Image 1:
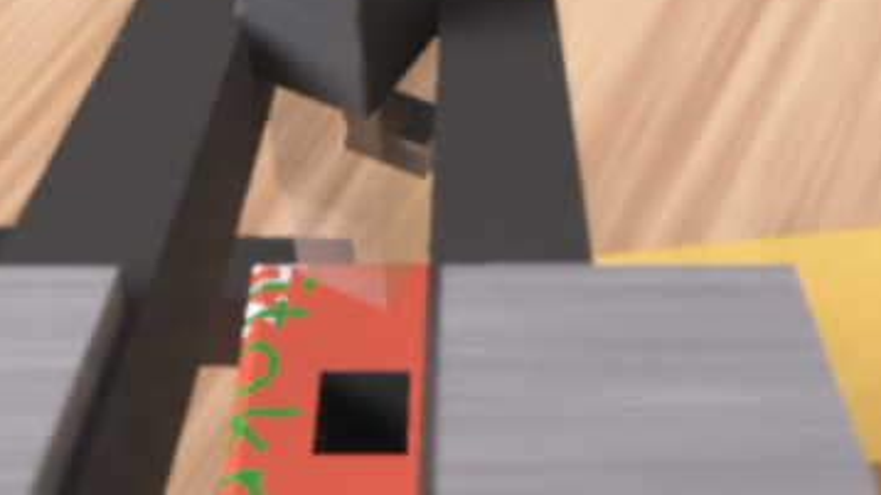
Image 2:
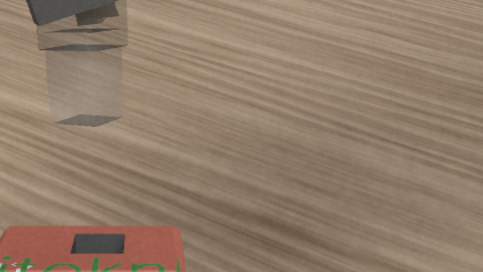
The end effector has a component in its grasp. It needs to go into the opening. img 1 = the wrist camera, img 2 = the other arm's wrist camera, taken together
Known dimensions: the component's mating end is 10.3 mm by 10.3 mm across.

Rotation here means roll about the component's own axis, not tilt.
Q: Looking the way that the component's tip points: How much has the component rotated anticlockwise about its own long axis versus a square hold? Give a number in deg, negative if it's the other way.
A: -27
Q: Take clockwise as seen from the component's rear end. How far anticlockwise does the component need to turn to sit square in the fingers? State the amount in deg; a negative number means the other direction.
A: 27
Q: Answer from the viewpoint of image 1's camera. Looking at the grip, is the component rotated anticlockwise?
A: no
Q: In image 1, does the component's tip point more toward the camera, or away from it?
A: away
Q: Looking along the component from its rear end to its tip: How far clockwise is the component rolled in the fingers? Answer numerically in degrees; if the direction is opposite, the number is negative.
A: 27
